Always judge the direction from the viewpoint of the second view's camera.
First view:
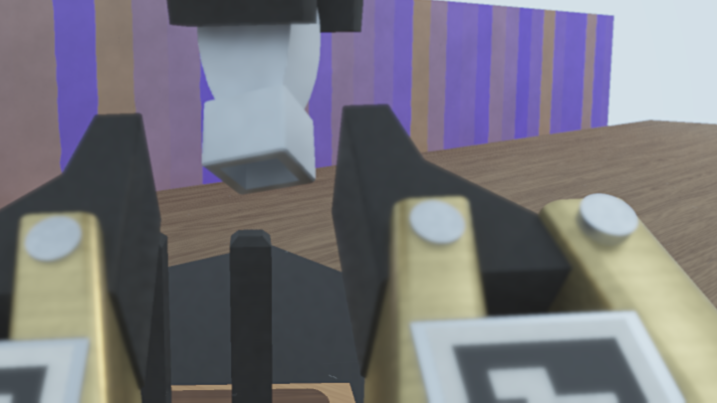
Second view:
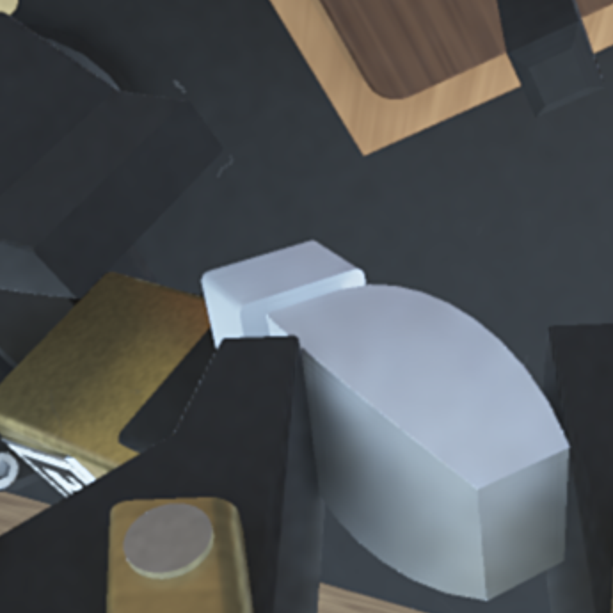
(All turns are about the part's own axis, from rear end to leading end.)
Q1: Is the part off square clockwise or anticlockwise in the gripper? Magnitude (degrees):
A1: 4° anticlockwise
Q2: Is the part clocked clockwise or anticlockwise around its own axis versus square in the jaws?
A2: Anticlockwise
